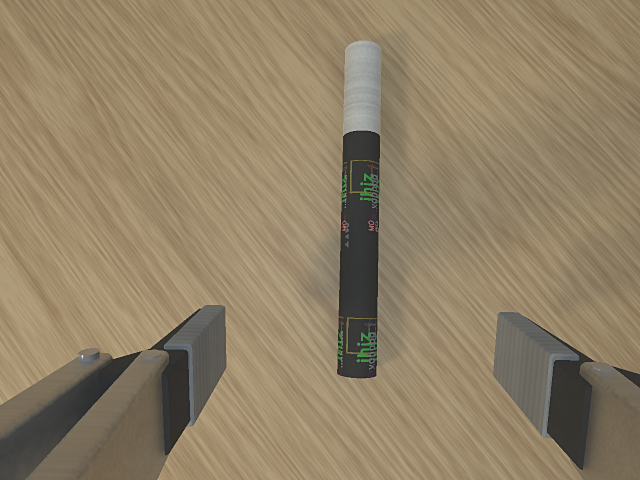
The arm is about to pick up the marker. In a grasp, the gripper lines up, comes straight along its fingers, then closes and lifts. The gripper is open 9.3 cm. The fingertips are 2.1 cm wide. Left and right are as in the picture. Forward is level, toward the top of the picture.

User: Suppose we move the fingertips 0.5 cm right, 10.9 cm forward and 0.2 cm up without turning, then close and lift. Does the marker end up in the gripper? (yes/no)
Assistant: no
